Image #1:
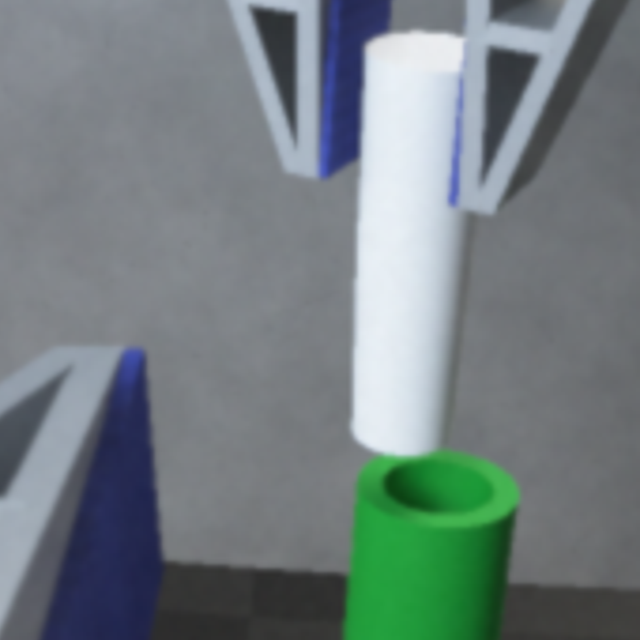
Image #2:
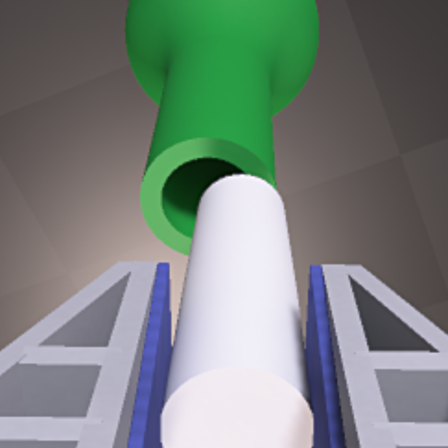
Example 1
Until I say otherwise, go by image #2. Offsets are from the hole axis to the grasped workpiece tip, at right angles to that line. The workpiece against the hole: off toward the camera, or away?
toward the camera
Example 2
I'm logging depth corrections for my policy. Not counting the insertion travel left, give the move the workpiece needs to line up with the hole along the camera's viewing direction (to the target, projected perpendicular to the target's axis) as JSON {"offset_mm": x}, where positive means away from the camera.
{"offset_mm": 1.6}
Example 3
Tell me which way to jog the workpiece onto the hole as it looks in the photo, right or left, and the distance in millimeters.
Left, 4.3 millimeters
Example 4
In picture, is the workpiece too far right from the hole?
Yes
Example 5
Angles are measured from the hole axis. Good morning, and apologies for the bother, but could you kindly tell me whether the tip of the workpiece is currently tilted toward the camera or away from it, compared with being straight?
Away
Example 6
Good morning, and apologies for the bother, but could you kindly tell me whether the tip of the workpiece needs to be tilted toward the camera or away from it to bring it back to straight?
Toward
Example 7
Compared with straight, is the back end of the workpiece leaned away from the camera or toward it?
Toward the camera
